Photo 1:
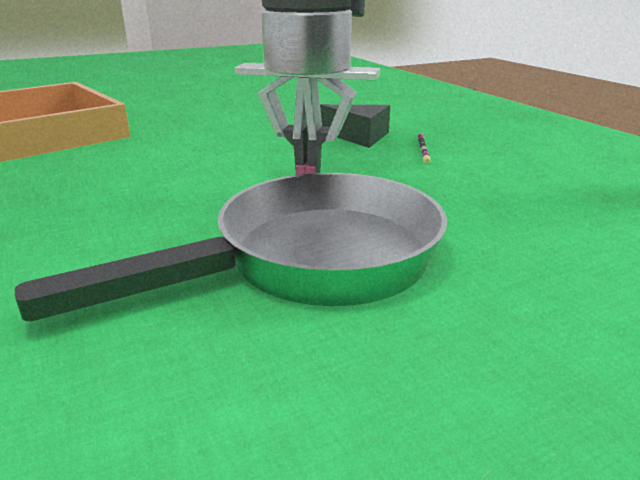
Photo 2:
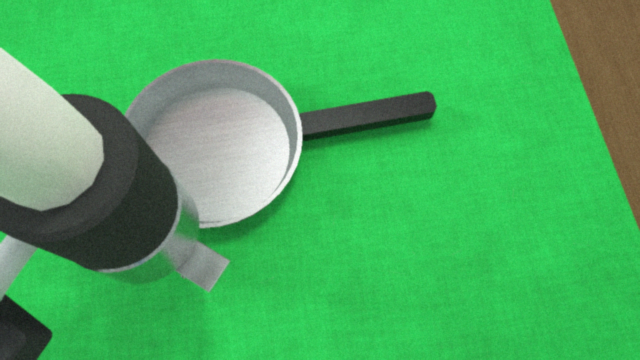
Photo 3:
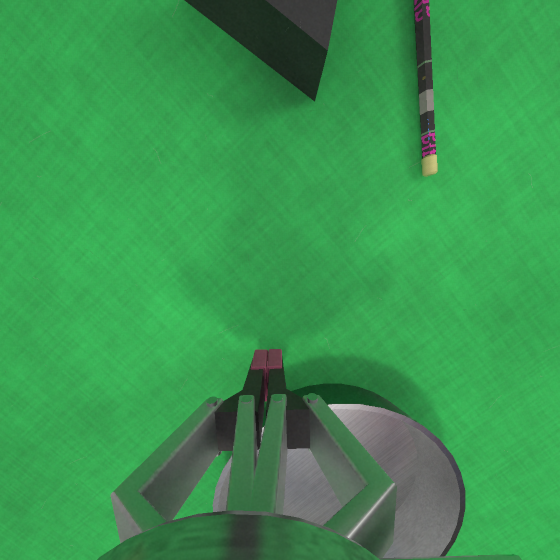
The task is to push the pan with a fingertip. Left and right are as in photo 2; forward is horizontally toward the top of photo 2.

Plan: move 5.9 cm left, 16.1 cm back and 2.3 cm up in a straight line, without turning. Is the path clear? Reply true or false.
true
